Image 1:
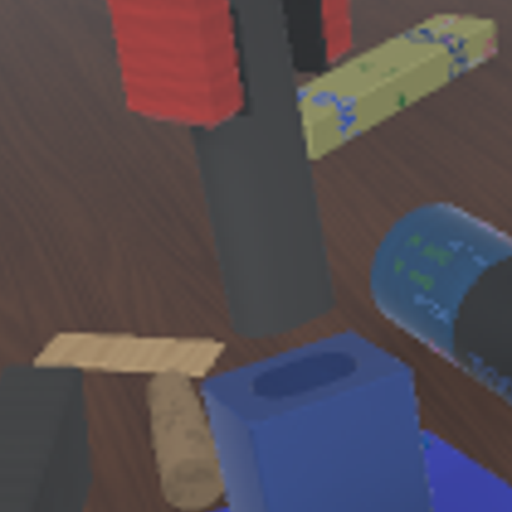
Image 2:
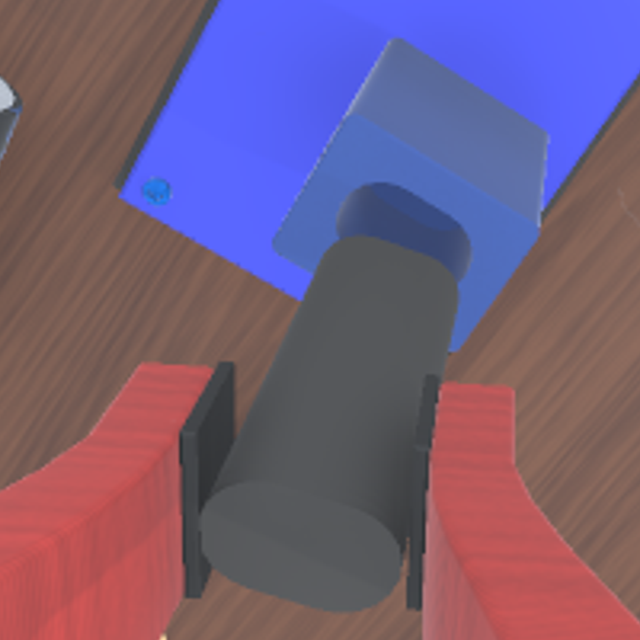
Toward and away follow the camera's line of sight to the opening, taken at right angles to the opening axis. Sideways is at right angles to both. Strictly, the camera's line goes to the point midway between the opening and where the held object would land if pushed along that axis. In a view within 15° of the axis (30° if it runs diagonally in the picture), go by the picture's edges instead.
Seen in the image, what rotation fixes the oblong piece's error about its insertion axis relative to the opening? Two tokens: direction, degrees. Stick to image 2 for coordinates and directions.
clockwise 13
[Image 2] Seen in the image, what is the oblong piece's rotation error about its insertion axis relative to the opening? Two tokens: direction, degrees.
anticlockwise 13
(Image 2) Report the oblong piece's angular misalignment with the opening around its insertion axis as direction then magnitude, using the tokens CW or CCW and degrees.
CCW 13
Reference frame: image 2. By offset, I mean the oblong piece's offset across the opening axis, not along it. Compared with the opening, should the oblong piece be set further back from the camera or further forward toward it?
Further forward
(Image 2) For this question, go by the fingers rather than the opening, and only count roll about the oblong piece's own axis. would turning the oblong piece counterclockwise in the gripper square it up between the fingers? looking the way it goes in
yes
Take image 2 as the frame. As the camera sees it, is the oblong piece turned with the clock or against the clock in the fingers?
with
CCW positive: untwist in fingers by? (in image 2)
+15°
